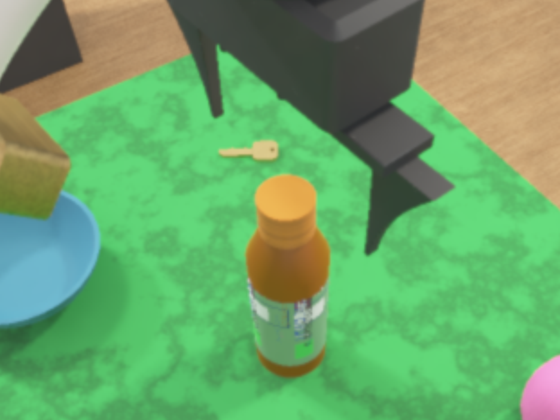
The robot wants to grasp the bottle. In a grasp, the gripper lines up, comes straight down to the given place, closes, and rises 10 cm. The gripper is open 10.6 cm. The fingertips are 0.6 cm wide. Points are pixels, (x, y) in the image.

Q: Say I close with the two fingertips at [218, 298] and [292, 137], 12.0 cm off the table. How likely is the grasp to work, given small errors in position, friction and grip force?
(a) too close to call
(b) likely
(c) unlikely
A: c
